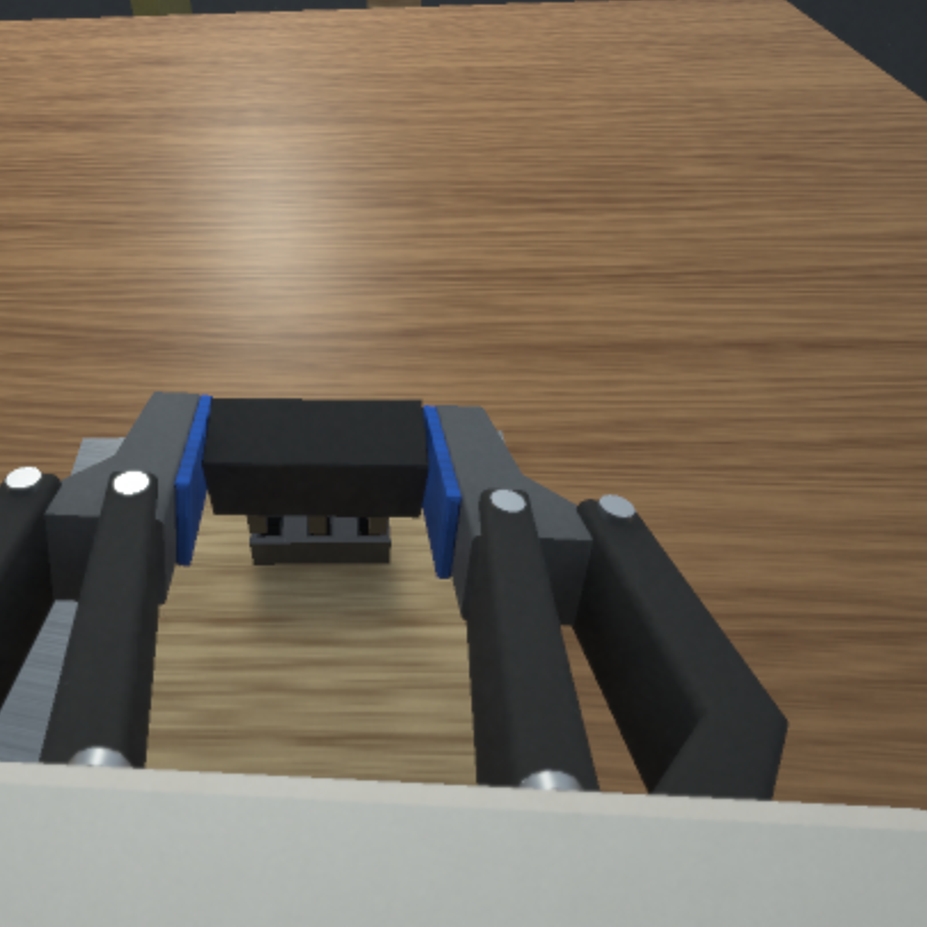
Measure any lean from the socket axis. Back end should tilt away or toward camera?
away
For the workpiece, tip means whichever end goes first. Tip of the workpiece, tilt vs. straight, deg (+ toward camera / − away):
-6°
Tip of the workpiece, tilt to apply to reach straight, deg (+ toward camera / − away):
6°
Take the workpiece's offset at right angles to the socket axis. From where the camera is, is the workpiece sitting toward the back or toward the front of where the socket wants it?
front
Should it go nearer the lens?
No
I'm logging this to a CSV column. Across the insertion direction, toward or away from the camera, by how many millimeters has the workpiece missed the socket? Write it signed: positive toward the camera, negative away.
14.9
